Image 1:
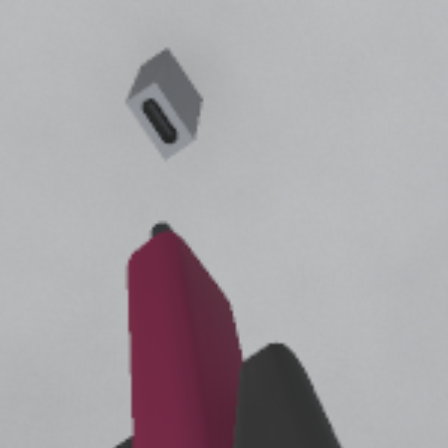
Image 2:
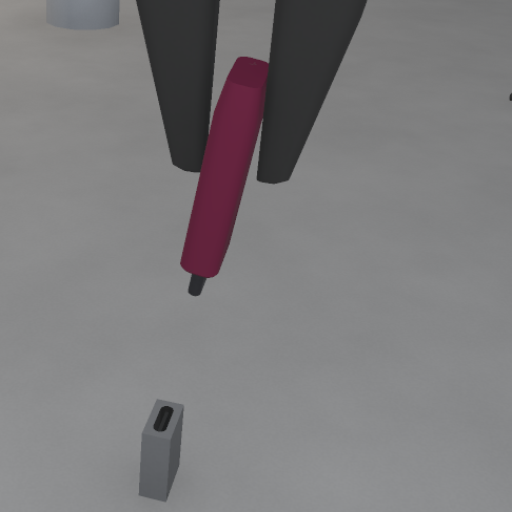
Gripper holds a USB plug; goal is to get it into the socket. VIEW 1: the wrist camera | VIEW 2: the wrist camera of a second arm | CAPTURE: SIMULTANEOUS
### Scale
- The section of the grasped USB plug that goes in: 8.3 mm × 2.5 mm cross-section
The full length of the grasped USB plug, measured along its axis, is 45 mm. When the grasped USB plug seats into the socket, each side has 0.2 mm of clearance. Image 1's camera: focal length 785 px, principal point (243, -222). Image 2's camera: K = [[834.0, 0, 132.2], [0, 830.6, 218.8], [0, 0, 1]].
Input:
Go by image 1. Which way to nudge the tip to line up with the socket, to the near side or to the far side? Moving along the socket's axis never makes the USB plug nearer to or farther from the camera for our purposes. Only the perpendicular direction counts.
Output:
Far side

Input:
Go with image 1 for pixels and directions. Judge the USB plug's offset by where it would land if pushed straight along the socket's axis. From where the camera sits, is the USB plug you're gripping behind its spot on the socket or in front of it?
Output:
In front

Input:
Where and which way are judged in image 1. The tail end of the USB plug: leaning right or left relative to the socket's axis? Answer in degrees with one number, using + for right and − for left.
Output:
11

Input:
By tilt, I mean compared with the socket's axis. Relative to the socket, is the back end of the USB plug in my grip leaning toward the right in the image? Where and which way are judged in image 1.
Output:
Yes

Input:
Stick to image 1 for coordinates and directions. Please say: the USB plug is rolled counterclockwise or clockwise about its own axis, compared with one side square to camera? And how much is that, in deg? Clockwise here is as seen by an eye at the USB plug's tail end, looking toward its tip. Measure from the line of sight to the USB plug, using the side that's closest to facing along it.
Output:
27° counterclockwise
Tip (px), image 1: (174, 248)
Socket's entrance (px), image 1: (159, 121)
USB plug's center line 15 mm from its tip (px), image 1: (186, 336)
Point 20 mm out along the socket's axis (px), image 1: (141, 181)
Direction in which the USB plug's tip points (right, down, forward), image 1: [-0.17, -0.02, 0.99]
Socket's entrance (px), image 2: (163, 418)
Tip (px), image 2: (197, 283)
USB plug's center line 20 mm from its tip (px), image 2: (218, 197)
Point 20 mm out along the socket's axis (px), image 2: (168, 341)
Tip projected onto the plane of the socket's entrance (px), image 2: (185, 435)
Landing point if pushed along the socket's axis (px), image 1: (199, 120)
